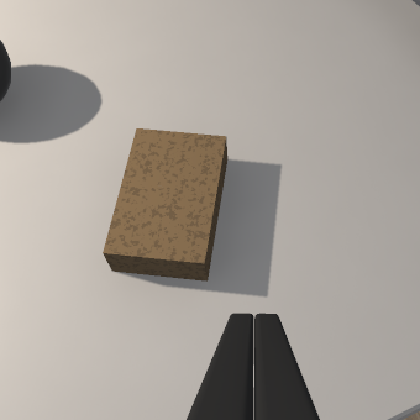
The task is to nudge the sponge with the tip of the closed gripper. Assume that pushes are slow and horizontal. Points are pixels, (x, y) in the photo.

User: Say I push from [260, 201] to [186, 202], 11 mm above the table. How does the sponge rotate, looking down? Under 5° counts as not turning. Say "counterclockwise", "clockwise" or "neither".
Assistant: neither
